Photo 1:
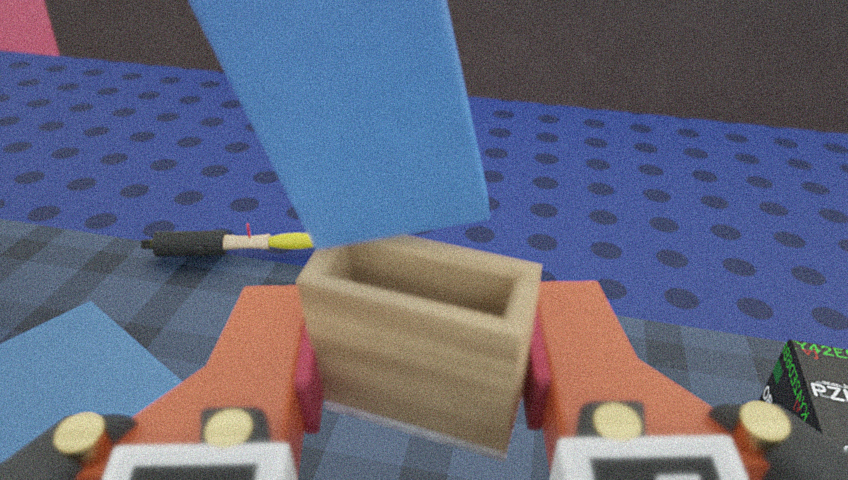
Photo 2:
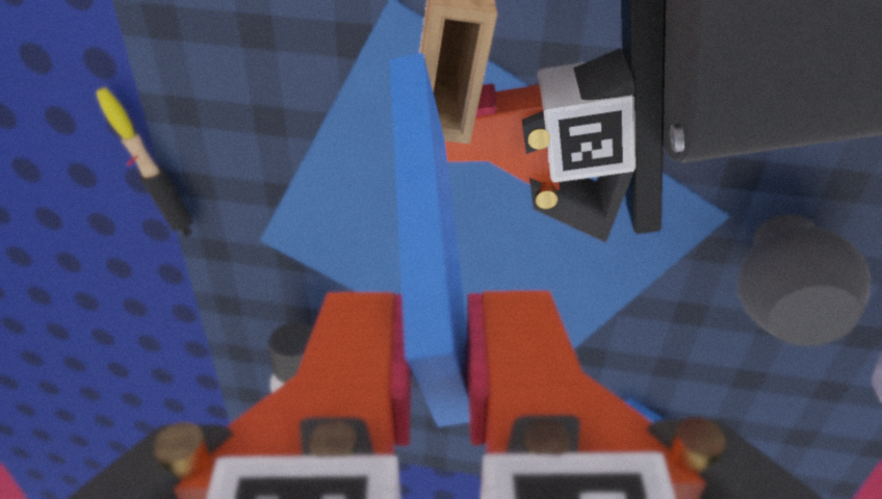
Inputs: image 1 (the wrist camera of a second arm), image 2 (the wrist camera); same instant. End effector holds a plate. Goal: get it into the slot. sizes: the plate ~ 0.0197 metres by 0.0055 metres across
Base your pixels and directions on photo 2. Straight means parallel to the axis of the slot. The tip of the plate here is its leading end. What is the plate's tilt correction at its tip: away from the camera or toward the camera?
The tip needs 11° away from the camera.

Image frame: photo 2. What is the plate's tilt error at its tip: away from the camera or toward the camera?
The tip is off by 11° toward the camera.

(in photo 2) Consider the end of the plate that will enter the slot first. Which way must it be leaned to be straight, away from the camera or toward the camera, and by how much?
Away from the camera, 11°

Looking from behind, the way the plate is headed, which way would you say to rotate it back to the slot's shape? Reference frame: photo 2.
Clockwise.

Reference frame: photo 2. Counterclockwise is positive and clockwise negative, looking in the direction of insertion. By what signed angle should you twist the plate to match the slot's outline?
-19°

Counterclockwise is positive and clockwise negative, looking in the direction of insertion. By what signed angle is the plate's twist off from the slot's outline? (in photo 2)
+19°

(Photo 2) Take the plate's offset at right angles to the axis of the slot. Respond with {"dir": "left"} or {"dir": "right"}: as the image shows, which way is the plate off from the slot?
{"dir": "left"}

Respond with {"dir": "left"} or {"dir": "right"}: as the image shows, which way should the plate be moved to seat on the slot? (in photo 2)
{"dir": "right"}

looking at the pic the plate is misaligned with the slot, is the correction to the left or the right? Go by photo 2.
to the right

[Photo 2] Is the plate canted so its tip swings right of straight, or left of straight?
Left

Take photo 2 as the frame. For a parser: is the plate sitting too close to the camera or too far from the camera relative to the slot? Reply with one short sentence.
It is too far from the camera.

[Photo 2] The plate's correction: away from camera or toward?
Toward the camera.

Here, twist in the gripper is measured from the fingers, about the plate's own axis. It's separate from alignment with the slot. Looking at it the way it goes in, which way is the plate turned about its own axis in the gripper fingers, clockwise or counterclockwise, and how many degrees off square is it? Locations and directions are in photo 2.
10° counterclockwise
